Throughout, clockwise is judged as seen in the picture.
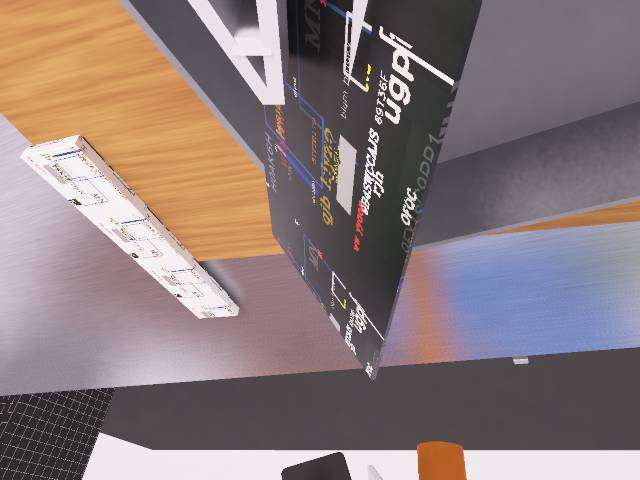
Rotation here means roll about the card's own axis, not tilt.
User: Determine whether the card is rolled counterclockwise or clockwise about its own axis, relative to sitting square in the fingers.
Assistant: Counterclockwise

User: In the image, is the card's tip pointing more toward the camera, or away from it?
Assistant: Away
